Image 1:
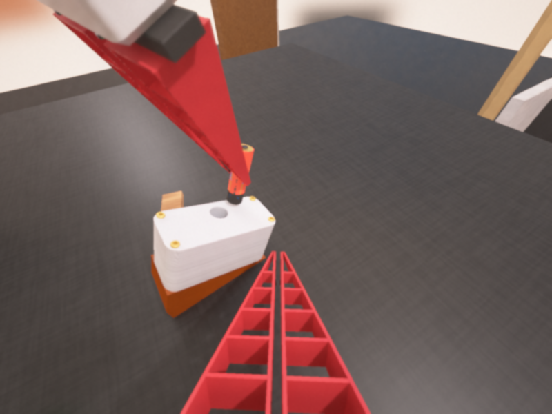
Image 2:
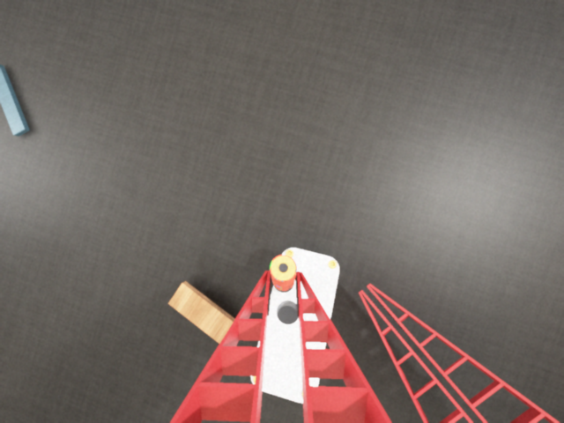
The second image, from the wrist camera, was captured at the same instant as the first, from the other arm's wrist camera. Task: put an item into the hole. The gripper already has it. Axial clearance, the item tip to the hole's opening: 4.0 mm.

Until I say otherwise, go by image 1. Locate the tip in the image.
[234, 200]
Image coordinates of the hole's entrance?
[219, 212]
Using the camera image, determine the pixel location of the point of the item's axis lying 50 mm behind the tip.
[244, 147]
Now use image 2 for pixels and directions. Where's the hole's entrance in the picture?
[287, 312]
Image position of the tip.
[283, 282]
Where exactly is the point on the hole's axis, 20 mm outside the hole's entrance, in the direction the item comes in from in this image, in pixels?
[288, 309]
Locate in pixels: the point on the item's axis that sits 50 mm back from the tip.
[283, 268]
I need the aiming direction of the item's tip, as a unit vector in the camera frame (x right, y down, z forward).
[0.04, 0.36, 0.93]
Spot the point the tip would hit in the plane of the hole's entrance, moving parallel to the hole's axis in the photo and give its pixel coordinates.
[283, 283]
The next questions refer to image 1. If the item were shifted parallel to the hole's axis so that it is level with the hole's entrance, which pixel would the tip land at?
[233, 203]
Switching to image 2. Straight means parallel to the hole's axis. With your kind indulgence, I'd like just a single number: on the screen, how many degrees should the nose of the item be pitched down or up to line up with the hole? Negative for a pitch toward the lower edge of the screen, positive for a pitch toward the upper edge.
-2°
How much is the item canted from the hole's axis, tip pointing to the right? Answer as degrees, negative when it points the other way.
0
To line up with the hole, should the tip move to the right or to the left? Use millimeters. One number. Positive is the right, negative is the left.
2.5
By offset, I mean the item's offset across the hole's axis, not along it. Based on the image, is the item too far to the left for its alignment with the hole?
Yes
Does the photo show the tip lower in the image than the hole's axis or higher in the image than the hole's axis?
higher
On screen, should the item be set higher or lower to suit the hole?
lower
